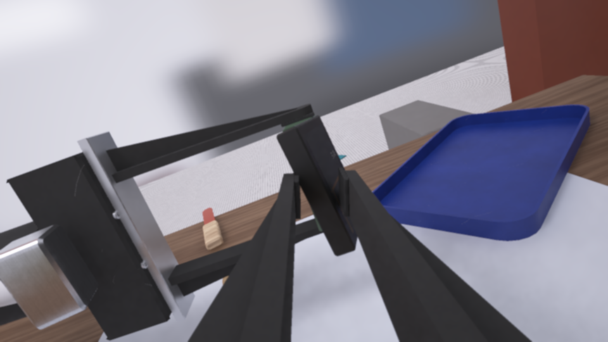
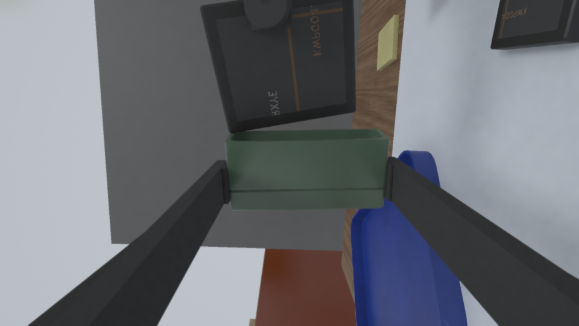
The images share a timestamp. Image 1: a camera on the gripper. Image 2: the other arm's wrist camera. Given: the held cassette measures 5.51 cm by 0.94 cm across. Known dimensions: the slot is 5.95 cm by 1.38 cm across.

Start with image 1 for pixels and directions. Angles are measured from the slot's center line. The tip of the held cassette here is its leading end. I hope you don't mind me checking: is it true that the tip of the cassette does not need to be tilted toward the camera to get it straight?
No

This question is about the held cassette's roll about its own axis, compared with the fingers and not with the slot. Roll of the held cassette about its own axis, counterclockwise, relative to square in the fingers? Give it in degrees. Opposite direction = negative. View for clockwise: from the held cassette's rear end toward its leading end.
+24

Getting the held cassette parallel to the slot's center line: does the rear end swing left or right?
Right

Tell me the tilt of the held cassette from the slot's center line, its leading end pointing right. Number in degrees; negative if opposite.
+10

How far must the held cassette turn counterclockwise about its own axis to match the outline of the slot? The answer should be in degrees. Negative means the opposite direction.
-8

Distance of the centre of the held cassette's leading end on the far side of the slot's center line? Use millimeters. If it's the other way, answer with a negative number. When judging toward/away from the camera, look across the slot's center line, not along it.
-8.5
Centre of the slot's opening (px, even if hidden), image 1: [316, 178]
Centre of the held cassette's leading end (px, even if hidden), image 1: [333, 165]
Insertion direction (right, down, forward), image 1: [0.05, -0.30, 0.95]
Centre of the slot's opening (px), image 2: [305, 134]
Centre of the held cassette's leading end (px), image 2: [292, 119]
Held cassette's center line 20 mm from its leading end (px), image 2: [286, 72]
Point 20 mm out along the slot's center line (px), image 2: [305, 84]
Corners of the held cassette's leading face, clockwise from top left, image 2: [230, 126], [349, 106], [355, 112], [230, 133]
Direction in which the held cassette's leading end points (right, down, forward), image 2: [0.12, 0.87, 0.47]
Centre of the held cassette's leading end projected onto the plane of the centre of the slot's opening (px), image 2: [292, 128]
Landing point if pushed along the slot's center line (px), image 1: [333, 163]
